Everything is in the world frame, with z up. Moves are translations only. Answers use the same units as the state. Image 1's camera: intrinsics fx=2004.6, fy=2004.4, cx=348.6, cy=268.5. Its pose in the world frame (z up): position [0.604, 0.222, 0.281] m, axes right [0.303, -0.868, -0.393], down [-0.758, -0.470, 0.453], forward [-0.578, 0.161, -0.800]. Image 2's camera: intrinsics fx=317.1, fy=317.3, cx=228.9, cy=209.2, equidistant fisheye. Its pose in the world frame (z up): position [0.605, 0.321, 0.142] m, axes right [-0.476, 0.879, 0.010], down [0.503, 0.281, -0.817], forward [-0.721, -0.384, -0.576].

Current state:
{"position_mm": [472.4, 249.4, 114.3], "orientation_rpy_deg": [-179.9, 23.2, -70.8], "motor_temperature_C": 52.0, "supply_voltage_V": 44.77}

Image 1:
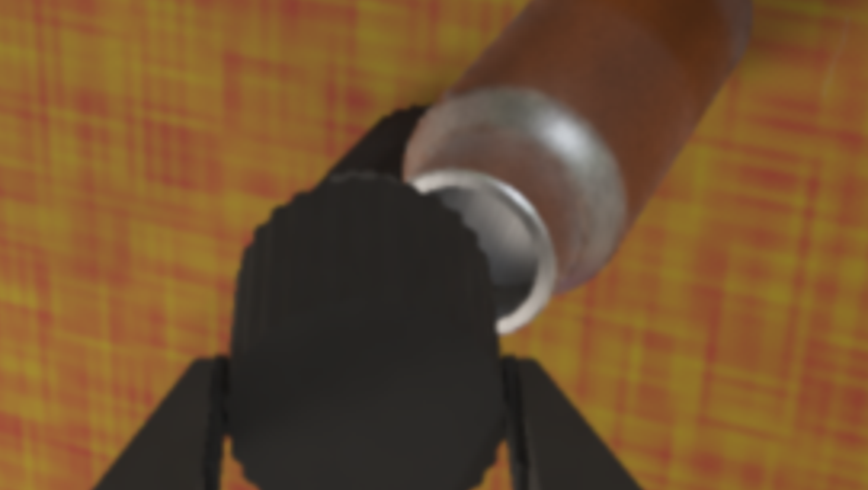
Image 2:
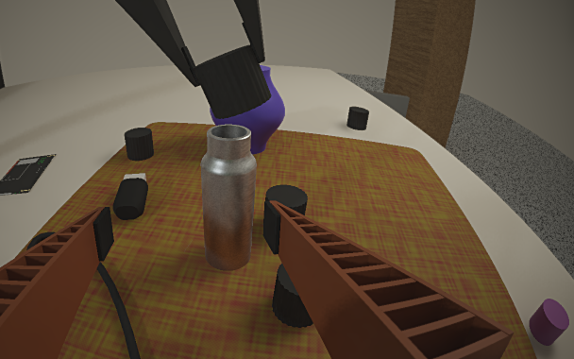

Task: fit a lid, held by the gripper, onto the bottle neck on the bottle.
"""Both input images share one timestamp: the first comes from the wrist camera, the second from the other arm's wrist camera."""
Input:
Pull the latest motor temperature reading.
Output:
52.0 C
